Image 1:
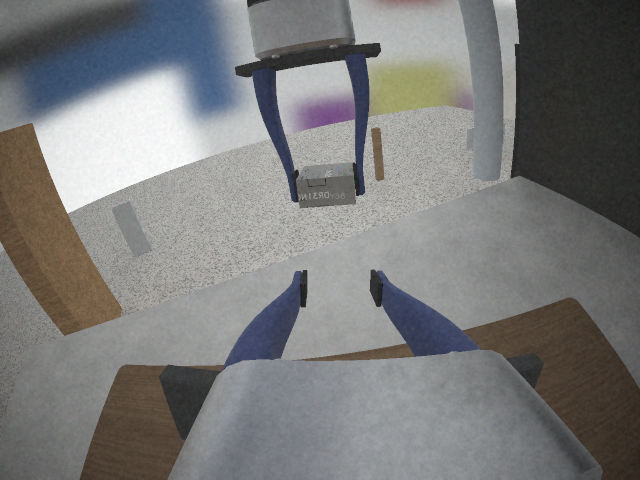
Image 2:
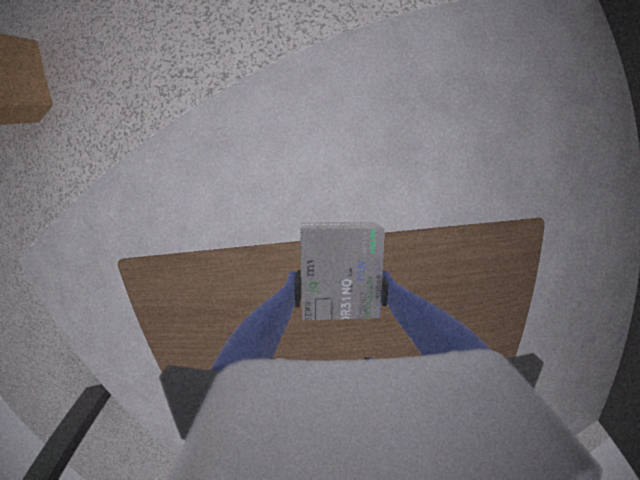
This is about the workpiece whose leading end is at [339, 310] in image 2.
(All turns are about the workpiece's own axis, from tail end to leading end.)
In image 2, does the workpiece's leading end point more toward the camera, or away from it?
Away
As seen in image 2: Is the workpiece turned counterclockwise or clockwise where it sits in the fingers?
Counterclockwise
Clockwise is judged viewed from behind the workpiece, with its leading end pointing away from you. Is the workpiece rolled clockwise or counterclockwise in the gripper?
Counterclockwise
